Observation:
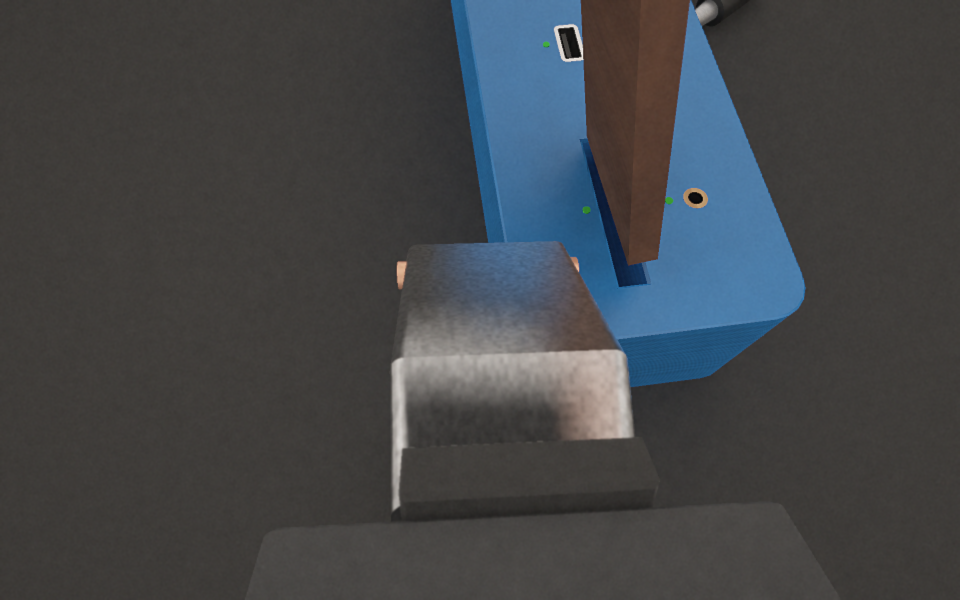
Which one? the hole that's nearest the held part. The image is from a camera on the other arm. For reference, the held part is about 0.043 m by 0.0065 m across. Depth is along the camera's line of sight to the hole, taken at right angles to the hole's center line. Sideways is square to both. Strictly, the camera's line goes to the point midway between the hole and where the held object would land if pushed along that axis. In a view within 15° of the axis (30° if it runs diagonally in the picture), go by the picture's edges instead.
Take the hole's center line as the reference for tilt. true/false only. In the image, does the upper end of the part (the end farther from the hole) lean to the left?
true
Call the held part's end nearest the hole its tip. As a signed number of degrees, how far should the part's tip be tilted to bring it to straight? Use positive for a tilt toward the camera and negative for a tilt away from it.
-3°
